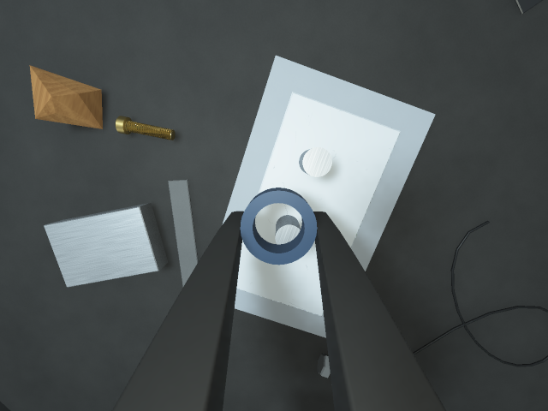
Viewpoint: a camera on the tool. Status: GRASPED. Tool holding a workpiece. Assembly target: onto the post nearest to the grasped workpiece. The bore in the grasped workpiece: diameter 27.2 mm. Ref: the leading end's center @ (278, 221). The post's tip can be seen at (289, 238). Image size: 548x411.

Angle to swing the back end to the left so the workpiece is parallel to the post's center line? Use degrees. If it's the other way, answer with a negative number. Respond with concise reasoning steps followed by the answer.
Leading end at (278, 221)
10 mm back along its center line: (278, 226)
If it were straight, that would be at (278, 226)
The difference has a component of 0.0 px to the right
At about 1.86 px/mm, that's 0.0 / 1.86 = 0.0 mm
Its back end leans asin(0.0 / 10) = 0° that way
Final answer: 0

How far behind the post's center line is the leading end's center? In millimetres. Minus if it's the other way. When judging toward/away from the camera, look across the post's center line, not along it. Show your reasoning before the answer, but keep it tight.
Leading end at (278, 221), post at (289, 238)
Gap along the axis ≈ 0.1 mm
Pushed straight on, it lands at (278, 221)
Its miss has a component of 17.0 px toward the viewer
Scale that way ≈ 1.66 px/mm
Offset = 17.0 / 1.66 = 10.2 mm
Final answer: -10.2
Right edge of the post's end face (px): (302, 237)
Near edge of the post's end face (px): (288, 224)
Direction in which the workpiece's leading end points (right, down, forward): [0.02, -0.19, 0.98]
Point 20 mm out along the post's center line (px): (290, 250)
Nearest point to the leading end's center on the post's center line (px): (289, 238)
